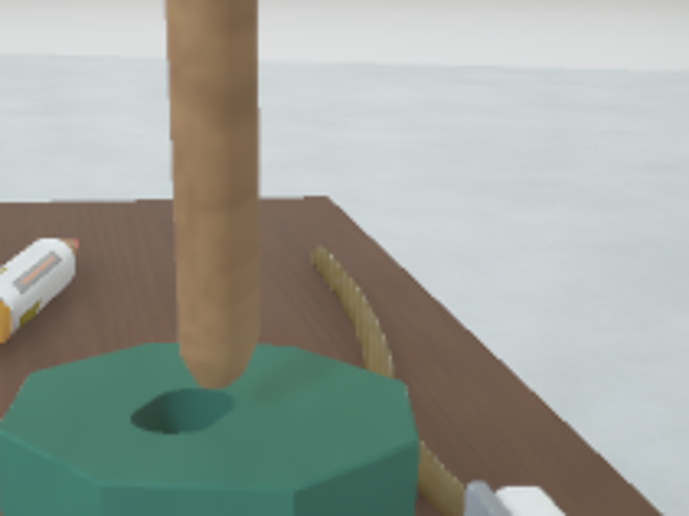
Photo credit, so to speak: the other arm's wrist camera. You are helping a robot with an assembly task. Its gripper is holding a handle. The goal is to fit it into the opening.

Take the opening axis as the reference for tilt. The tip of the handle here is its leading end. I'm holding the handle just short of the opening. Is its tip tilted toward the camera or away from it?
Away from the camera.
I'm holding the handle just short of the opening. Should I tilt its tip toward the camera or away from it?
Toward the camera.
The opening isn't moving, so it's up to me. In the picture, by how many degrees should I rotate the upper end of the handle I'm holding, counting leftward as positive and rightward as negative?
-2°
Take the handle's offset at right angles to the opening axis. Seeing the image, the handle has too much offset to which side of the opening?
The right
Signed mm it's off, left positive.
-4 mm
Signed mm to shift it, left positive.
4 mm
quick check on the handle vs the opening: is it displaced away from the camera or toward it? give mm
toward the camera, 5 mm
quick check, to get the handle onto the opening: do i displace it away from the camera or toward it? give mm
away from the camera, 5 mm
